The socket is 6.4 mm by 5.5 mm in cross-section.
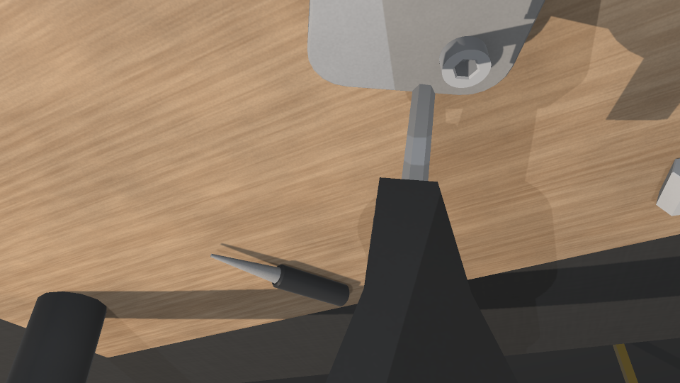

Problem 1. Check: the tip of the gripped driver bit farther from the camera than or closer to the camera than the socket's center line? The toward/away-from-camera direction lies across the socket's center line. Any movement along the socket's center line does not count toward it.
Closer
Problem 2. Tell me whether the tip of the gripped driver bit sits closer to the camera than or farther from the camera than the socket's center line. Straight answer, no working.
Closer
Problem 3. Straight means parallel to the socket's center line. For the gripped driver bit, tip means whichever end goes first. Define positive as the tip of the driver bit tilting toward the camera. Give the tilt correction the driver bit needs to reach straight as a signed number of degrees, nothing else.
5
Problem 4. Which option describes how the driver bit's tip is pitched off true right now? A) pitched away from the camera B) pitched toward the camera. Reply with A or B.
A
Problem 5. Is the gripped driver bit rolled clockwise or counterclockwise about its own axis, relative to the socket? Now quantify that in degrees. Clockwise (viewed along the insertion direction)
Counterclockwise, 5°
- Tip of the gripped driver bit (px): (423, 91)
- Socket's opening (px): (466, 69)
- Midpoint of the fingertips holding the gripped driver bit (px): (401, 210)
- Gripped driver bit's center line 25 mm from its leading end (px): (416, 165)
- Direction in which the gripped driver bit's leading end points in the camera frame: [0.17, -0.78, 0.60]
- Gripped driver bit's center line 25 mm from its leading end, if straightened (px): (436, 168)
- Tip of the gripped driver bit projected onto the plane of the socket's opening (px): (419, 65)
